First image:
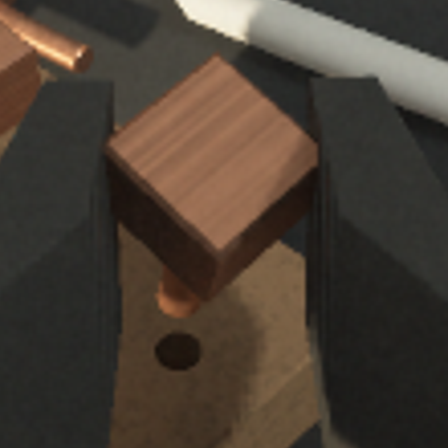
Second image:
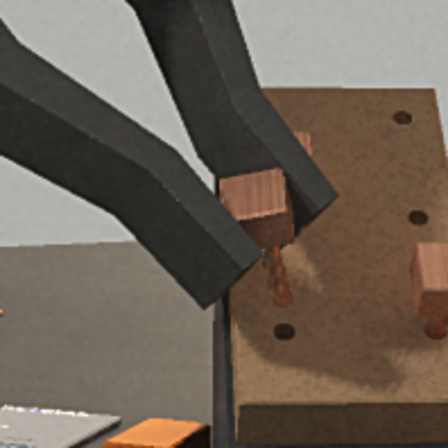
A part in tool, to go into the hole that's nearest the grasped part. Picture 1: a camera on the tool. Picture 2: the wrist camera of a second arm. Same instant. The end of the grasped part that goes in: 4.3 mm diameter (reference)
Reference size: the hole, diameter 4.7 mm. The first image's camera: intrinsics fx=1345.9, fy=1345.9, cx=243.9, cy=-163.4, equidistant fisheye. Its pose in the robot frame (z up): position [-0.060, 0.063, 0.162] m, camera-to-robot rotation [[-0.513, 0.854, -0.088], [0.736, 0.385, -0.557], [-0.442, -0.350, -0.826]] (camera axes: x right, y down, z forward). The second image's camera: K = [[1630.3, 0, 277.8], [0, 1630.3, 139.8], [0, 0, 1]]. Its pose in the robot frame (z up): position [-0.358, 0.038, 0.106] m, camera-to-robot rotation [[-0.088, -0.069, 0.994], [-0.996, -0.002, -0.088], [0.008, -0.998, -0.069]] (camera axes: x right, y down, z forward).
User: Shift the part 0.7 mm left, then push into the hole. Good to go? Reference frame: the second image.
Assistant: Not yet. That move goes the wrong way. Tilt the part's tail end 16° right and 3° toward the camera, pivoting on its tip. Shift the part 0.7 mm right. Then guide it straight in.
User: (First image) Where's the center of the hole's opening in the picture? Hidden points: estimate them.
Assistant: (178, 351)
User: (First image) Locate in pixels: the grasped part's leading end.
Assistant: (180, 298)
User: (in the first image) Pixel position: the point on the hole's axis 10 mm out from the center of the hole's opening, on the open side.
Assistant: (175, 292)
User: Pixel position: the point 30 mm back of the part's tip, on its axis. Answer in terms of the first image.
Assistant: (218, 151)
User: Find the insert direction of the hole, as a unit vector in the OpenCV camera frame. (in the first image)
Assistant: [-0.01, 0.82, 0.57]
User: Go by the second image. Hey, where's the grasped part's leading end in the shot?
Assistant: (284, 301)
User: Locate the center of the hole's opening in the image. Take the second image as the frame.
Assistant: (284, 331)
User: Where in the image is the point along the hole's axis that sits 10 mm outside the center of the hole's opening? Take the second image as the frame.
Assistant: (287, 301)
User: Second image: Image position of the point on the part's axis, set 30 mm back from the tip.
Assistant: (252, 194)
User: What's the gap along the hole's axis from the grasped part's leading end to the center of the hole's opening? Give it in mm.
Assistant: 9.9 mm
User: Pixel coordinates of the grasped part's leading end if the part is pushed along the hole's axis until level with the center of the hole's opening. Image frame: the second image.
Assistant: (281, 331)
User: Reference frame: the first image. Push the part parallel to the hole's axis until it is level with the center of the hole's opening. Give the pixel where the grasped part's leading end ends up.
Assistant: (182, 355)
